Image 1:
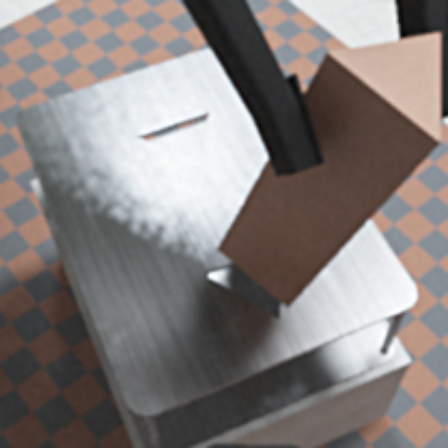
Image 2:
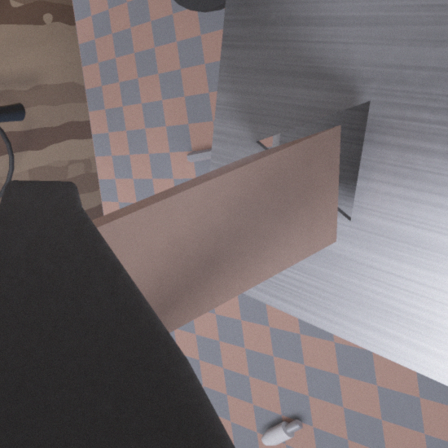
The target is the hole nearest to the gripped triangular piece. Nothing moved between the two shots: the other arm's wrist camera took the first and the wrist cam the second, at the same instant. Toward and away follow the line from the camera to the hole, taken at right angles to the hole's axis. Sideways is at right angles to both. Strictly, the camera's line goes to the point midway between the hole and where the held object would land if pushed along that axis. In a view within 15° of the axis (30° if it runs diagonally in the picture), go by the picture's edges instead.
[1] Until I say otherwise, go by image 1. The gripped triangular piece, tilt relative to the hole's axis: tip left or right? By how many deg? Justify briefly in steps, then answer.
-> Tip at (267, 260)
50 mm back along its center line: (309, 203)
If it were straight, that would be at (270, 186)
The difference has a component of 39.4 px right
At about 2.79 px/mm, that's 39.4 / 2.79 = 14.1 mm
Its back end leans asin(14.1 / 50) = 16° that way, so its tip points left
Final answer: Left, 16°
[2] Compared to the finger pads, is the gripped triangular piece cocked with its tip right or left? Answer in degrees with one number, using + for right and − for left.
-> -12
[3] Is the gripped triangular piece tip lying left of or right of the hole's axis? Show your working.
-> Tip at (267, 260), hole at (256, 277)
Gap along the axis ≈ 10.6 mm
Pushed straight in, it lands at (266, 274)
Its miss has a component of 10.0 px right
Scale that way ≈ 2.32 px/mm
Offset = 10.0 / 2.32 = 4.3 mm
Final answer: Right
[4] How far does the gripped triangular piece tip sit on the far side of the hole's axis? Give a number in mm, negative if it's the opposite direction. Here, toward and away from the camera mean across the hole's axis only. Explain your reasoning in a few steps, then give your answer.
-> Image 1: tip at (267, 260), hole at (256, 277)
Image 2: tip at (304, 174), hole at (321, 155)
Let g be the gap along the axis, d the offset away from image 1's camera, and s the offset to the right in image 1
s ≈ 4.3 mm
In image 1 it looks 7.1 mm out along the axis: 0.51 g + 0.86 d - 0.01 s = 7.1
In image 2 it looks 6.8 mm out along the axis: 0.41 g - 0.47 d + 0.78 s = 6.8
Solving: g = 10.7 mm, d = 2.0 mm
Final answer: 2.0
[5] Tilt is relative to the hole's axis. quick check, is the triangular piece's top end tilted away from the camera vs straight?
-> no
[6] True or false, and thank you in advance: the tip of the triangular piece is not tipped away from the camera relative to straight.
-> False
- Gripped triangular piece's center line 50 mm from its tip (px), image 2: (181, 230)
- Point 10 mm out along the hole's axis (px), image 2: (307, 159)
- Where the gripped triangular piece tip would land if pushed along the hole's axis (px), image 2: (319, 168)
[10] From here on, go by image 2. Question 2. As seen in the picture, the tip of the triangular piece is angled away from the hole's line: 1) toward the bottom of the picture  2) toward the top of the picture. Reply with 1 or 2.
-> 2
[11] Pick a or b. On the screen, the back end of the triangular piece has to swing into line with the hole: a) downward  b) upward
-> b
